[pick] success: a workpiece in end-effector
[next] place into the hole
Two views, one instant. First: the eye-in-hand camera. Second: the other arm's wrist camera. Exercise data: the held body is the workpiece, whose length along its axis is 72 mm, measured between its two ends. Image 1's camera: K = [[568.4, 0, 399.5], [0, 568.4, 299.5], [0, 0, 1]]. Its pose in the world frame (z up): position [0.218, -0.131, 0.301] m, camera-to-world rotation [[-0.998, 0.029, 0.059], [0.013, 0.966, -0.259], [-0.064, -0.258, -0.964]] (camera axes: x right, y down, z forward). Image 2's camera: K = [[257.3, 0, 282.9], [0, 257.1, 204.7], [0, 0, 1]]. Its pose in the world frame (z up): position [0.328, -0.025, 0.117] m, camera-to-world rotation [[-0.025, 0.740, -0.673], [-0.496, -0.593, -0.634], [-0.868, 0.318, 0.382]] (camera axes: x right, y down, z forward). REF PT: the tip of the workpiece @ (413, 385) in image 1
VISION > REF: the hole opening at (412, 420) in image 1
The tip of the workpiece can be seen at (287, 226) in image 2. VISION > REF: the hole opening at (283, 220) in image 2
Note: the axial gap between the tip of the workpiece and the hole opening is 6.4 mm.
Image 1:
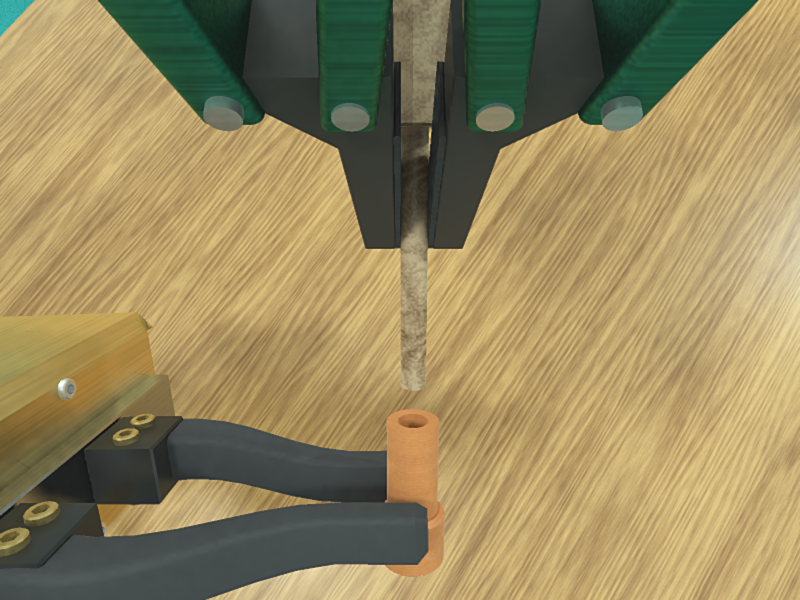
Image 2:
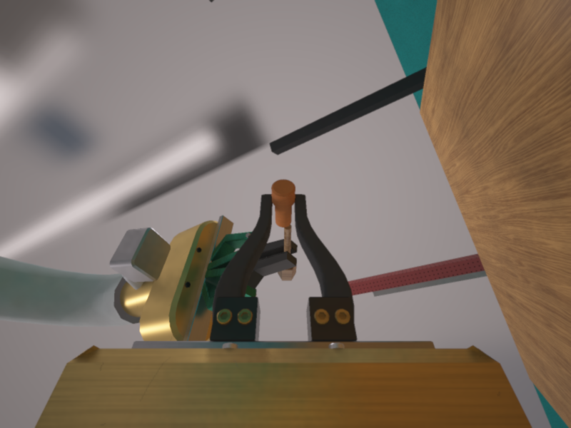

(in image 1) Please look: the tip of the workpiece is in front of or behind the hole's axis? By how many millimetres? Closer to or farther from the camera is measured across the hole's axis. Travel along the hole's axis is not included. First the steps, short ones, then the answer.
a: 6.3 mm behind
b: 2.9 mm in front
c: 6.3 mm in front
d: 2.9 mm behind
Image 1: tip at (413, 385), hole at (412, 420)
Image 2: tip at (287, 226), hole at (283, 220)
Let g be the gap along the axis, d the offset away from image 1's camera, and s the offset to the right in image 1
s ≈ 0.0 mm
In image 1 it looks 7.0 mm out along the axis: 0.89 g + 0.45 d = 7.0
In image 2 it looks 2.9 mm across the axis (right is positive): 1.0 d + 0.05 s = 2.9
Solving: g = 6.4 mm, d = 2.9 mm
Final answer: d

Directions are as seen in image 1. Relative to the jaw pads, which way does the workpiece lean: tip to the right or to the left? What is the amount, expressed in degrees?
0°

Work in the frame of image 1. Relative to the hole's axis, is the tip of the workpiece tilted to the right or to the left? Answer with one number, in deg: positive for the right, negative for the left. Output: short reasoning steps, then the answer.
Tip at (413, 385)
50 mm back along its center line: (414, 127)
If it were straight, that would be at (414, 127)
The difference has a component of 0.0 px to the left
At about 5.57 px/mm, that's 0.0 / 5.57 = 0.0 mm
Its tail end leans asin(0.0 / 50) = 0° that way
Final answer: 0
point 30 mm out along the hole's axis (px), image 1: (413, 274)
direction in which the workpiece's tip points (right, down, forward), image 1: [0.00, 0.97, 0.26]
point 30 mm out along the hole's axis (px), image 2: (283, 244)
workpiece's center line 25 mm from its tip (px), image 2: (287, 245)
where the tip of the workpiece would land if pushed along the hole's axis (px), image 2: (287, 221)
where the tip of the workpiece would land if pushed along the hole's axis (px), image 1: (413, 414)
